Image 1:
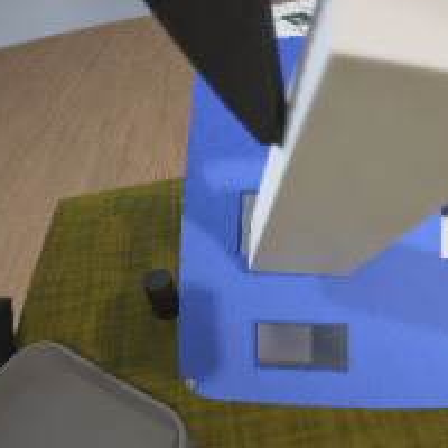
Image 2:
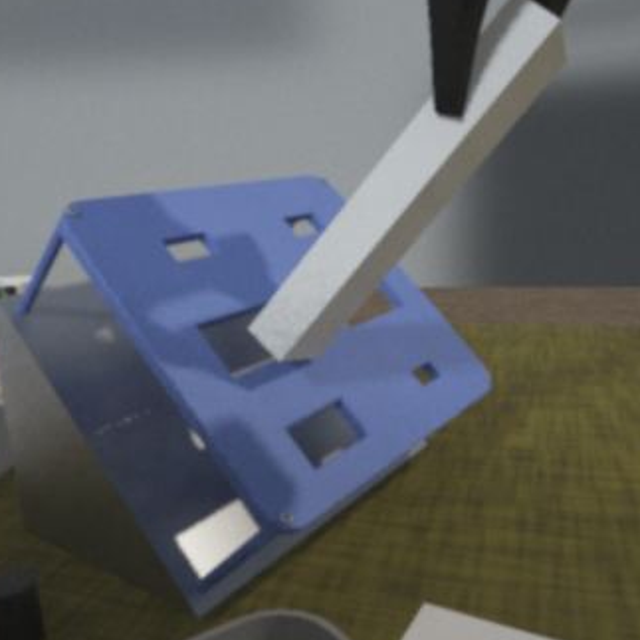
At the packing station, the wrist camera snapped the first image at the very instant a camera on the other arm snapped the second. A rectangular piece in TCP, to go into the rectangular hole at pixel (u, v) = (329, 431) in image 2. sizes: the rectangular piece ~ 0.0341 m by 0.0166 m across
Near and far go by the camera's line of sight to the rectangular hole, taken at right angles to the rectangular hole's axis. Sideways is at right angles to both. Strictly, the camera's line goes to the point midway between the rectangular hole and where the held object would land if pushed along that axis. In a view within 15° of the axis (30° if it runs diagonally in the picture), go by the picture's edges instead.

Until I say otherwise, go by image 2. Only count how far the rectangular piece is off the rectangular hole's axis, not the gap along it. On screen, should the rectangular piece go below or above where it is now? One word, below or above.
below

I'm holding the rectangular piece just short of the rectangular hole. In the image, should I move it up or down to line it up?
down

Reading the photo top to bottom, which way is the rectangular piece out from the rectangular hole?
Toward the top

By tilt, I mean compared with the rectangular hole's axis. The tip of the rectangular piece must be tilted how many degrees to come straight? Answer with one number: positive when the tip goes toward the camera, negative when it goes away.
-21°

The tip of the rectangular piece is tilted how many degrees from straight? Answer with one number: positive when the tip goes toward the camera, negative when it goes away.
+21°

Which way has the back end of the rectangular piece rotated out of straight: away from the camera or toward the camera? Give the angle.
Away from the camera, 21°

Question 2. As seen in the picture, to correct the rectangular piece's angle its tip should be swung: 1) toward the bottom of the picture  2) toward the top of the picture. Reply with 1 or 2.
2

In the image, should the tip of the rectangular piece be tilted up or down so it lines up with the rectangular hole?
up
